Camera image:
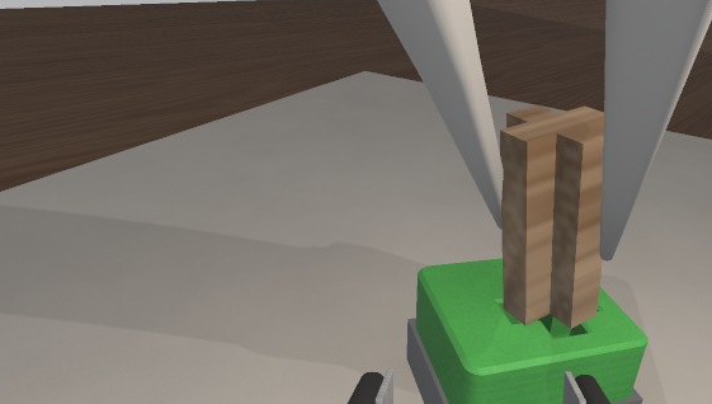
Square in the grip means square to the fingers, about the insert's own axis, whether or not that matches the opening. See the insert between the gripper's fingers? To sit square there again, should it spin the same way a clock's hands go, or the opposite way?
It should spin the opposite way to a clock's hands, by 28.9°.

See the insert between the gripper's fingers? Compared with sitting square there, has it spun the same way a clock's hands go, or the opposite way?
It has spun the same way as a clock's hands, by 28.9°.

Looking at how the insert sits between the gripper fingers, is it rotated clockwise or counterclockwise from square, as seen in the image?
Clockwise

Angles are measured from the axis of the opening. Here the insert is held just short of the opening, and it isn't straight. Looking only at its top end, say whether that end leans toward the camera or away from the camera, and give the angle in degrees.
Toward the camera, 4.0°

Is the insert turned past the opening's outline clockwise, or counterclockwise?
counterclockwise

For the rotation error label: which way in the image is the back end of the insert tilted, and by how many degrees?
Left, 6.8°

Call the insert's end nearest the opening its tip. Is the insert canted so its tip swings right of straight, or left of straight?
Right
